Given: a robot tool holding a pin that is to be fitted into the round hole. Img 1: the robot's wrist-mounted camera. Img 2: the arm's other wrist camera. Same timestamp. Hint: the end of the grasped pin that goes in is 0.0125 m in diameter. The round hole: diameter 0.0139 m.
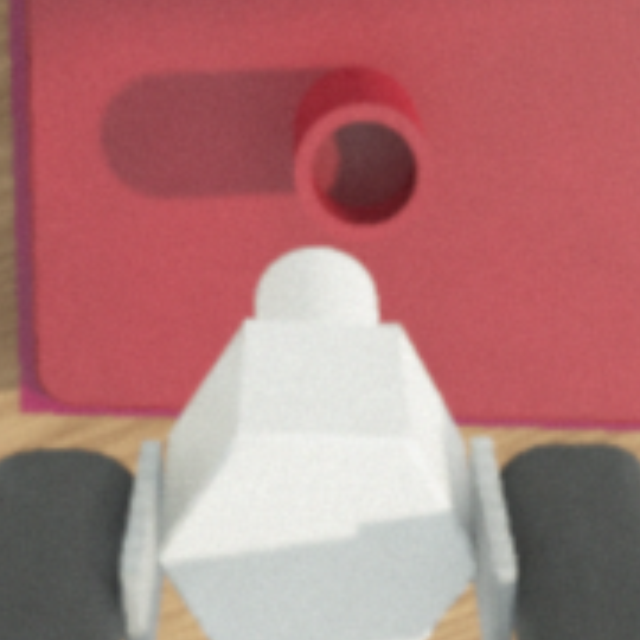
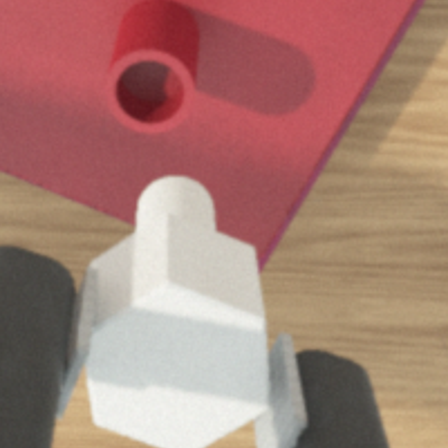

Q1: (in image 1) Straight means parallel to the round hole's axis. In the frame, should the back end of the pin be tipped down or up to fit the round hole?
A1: up
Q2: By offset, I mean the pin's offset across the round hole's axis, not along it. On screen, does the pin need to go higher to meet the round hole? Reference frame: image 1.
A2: Yes
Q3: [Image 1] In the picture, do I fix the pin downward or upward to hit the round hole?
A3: Fix it upward in the picture.
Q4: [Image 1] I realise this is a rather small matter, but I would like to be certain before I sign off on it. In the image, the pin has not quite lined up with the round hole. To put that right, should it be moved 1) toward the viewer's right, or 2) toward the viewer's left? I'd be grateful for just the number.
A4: 1
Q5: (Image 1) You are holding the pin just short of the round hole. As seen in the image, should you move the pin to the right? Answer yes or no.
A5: Yes
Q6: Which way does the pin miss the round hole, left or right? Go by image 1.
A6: left
